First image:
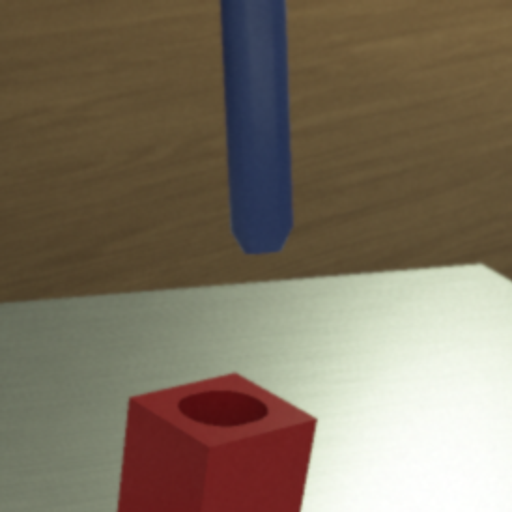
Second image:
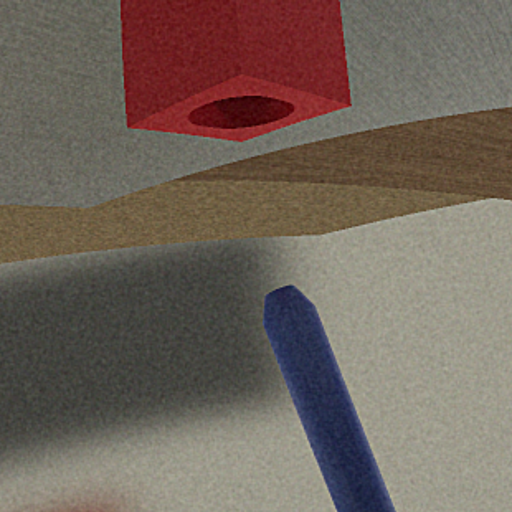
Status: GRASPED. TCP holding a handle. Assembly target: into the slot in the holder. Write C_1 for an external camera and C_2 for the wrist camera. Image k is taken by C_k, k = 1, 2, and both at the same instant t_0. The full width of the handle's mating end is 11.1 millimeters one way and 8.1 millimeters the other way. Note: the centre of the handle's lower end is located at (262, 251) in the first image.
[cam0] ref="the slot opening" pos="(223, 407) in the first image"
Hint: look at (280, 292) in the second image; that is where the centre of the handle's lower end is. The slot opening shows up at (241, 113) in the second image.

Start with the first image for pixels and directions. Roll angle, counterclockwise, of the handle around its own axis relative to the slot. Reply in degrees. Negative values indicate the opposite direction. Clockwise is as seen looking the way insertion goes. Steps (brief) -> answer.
Across its leading end, its midline runs from (244, 253) to (280, 249)
Matched to the slot, that would run from (248, 254) to (276, 249)
So it's rolled about 25° clockwise
=> -25
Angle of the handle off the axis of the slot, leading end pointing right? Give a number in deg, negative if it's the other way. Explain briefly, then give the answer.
Leading end at (262, 251)
30 mm back along its center line: (255, 70)
If it were straight, that would be at (289, 75)
The difference has a component of 33.8 px left
At about 5.96 px/mm, that's 33.8 / 5.96 = 5.7 mm
Its tail end leans asin(5.7 / 30) = 11° that way, so its leading end points right
=> 11
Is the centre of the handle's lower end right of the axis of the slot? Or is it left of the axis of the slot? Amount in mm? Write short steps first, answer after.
Leading end at (262, 251), slot at (223, 407)
Gap along the axis ≈ 29.1 mm
Pushed straight in, it lands at (240, 403)
Its miss has a component of 16.3 px right
Scale that way ≈ 5.36 px/mm
Offset = 16.3 / 5.36 = 3.0 mm
=> Right, 3.0 mm
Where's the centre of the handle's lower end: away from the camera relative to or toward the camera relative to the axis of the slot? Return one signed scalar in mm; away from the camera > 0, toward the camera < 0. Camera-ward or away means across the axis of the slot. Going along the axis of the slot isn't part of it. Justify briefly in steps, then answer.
The first image: leading end at (262, 251), slot at (223, 407)
The second image: leading end at (280, 292), slot at (241, 113)
Let g be the gap along the axis, d the offset away from the first image's camera, and s the offset to the right in the first image
s ≈ 3.0 mm
In the first image it looks 27.9 mm out along the axis: 0.92 g + 0.4 d = 27.9
In the second image it looks 2.9 mm across the axis (right is positive): 1.0 d - 0.07 s = 2.9
Solving: g = 29.0 mm, d = 3.1 mm
=> 3.1
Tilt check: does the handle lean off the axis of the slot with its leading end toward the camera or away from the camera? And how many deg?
Toward, 12 deg
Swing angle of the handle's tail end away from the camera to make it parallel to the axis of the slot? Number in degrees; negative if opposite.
-12
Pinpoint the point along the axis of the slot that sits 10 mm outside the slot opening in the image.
(230, 357)
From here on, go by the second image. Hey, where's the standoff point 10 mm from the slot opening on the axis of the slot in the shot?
(247, 173)
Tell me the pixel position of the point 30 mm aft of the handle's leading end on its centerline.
(349, 468)
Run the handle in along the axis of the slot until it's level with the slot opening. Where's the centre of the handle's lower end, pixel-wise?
(260, 116)
